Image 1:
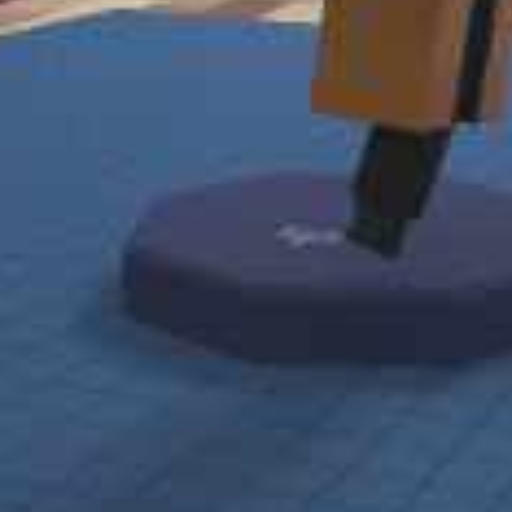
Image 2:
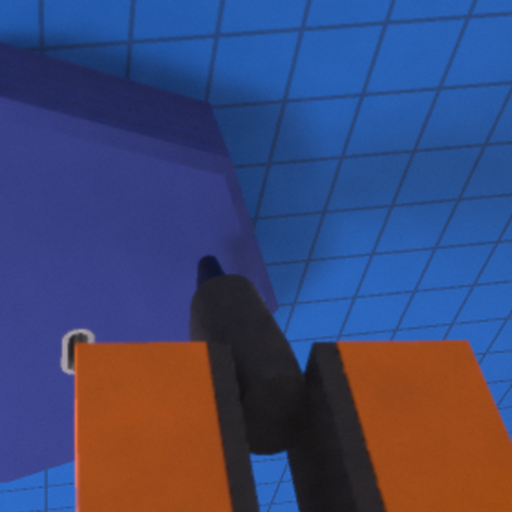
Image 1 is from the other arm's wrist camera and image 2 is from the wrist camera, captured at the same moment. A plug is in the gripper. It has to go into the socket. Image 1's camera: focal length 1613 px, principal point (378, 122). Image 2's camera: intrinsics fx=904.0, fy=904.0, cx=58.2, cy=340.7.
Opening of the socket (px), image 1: (308, 236)
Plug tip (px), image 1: (370, 247)
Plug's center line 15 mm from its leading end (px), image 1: (402, 155)
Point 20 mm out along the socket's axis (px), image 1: (310, 113)
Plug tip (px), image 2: (206, 284)
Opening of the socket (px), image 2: (77, 352)
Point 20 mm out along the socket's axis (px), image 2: (101, 478)
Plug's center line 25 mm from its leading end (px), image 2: (270, 409)
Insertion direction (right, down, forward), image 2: [-0.14, -0.78, 0.61]
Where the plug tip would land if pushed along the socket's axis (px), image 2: (198, 259)
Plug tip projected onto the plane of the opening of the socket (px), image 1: (369, 274)

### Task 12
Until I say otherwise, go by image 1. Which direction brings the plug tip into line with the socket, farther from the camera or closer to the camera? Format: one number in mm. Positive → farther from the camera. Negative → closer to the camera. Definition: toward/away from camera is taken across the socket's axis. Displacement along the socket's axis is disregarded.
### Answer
20.2

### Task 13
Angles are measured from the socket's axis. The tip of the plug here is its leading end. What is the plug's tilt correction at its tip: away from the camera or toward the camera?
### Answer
The tip needs 7° toward the camera.

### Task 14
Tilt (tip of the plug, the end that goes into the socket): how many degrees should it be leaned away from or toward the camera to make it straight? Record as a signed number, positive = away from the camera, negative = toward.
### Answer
-7°

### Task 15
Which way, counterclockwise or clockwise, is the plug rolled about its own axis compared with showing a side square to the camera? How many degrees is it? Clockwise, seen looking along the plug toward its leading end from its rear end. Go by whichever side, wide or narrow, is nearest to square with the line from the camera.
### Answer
Hard to tell from this view: somewhere between 46 deg clockwise and 9 deg clockwise. I'd look again from closer, or from another side.

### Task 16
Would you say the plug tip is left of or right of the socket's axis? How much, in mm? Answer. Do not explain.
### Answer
Right, 9.4 mm

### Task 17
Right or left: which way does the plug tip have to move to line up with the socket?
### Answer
Left
